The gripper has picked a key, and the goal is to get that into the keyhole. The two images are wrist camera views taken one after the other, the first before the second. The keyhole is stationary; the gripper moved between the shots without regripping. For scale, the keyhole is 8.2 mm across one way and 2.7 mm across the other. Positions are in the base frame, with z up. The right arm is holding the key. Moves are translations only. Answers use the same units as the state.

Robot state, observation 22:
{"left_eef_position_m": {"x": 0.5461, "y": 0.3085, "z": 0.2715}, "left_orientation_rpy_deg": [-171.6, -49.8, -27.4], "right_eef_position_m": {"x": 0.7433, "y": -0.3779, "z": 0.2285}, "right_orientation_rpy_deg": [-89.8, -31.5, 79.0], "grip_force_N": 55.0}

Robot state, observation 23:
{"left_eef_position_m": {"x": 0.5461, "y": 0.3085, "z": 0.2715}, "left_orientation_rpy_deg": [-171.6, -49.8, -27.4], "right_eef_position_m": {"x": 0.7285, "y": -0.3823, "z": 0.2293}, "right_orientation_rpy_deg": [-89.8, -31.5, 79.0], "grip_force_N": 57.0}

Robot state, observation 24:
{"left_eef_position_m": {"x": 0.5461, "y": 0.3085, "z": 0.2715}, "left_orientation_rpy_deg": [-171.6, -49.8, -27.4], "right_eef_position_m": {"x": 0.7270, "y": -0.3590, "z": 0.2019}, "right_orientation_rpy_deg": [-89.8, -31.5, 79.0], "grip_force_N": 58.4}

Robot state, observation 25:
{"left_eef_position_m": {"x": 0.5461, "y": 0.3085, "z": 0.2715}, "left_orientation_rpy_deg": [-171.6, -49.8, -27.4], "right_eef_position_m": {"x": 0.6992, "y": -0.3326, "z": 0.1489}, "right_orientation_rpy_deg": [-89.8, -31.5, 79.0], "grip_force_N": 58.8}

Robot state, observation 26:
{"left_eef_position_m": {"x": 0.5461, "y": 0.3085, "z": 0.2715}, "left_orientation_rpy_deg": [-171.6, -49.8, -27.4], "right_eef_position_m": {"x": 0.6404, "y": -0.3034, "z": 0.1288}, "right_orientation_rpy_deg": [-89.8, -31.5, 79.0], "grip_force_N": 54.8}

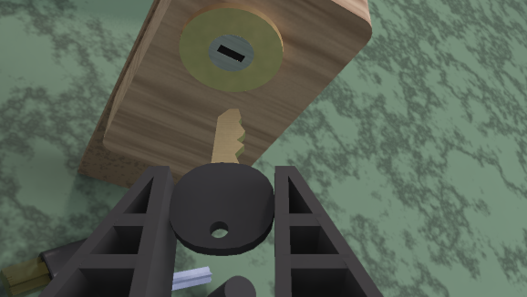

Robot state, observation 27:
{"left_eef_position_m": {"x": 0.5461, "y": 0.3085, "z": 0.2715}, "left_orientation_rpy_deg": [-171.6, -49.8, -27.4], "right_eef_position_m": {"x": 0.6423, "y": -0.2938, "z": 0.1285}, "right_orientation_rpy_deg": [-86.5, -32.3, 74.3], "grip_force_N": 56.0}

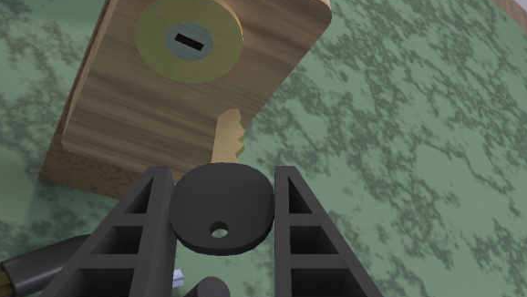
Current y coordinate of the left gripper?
0.3085 m
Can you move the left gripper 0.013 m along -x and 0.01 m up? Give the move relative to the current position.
{"x": -0.0130, "y": 0.0000, "z": 0.0100}
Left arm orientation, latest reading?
[-171.6, -49.8, -27.4]
